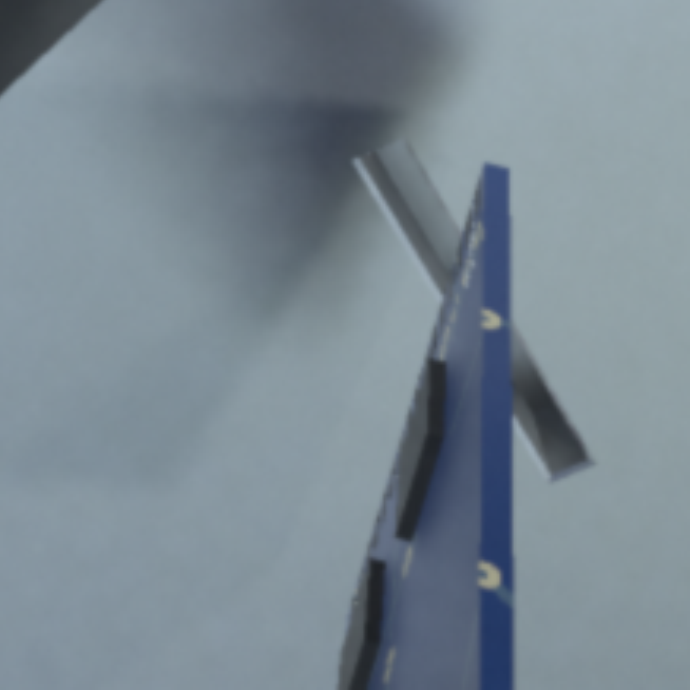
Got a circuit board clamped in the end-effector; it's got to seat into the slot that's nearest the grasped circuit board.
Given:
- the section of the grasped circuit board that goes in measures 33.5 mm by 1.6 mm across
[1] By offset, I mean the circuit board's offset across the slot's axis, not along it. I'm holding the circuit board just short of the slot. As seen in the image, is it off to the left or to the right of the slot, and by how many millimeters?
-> To the left, 4.7 mm

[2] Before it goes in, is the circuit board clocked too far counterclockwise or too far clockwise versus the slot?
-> clockwise

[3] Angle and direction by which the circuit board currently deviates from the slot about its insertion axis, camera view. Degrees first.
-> 38° clockwise

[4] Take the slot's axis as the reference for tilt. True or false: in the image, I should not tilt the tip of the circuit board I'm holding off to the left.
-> False

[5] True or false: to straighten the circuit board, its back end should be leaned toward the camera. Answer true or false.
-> false

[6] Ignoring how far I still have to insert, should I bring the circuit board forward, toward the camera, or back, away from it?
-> I should bring it back.

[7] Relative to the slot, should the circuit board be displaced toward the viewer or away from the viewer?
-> Away from the viewer
